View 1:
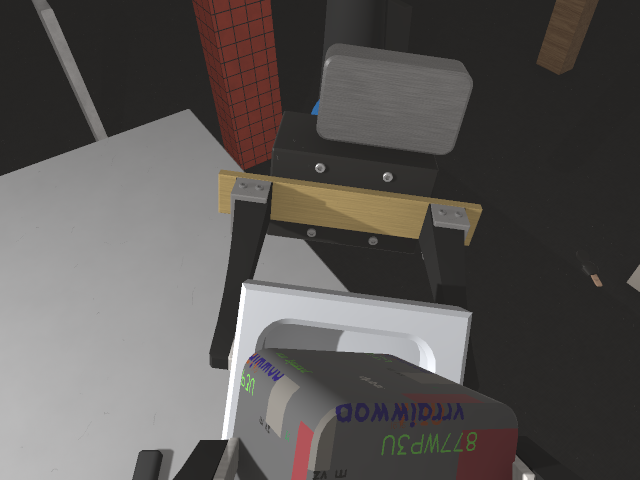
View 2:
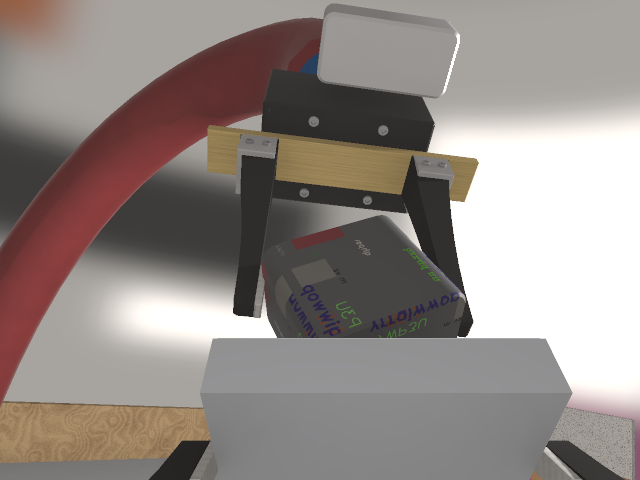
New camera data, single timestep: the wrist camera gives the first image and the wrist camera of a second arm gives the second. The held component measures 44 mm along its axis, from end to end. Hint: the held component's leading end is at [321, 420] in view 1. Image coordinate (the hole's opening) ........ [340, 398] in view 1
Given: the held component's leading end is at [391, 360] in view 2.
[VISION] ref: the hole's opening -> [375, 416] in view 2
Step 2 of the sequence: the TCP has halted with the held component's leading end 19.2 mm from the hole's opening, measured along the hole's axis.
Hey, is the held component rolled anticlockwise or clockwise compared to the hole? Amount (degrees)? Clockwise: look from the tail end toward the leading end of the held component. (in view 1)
Clockwise, 1.2°
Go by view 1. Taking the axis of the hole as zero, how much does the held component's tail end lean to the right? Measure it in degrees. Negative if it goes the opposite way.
23.6
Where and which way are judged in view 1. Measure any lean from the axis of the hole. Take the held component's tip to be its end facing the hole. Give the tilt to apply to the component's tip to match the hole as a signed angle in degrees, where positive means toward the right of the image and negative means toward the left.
+23.6°
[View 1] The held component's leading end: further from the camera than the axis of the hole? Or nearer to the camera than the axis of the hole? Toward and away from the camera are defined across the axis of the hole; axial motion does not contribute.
Nearer
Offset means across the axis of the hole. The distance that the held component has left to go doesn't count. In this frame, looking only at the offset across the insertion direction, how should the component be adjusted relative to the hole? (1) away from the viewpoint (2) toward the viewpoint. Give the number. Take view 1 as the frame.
1
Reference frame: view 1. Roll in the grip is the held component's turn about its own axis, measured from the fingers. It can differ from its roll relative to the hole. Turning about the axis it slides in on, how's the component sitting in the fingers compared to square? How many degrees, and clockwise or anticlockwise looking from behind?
9.3 degrees clockwise
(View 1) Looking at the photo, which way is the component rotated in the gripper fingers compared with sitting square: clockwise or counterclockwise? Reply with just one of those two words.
clockwise
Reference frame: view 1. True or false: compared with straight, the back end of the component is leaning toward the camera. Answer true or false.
false
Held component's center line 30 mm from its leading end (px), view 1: [380, 470]
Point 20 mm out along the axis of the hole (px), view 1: [345, 422]
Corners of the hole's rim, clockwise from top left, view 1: [265, 321], [432, 343], [415, 475], [247, 454]
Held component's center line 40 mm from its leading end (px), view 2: [333, 277]
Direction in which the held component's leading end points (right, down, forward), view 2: [0.41, 0.56, -0.72]
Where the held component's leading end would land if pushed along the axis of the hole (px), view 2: [399, 417]
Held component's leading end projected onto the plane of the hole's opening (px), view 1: [319, 397]
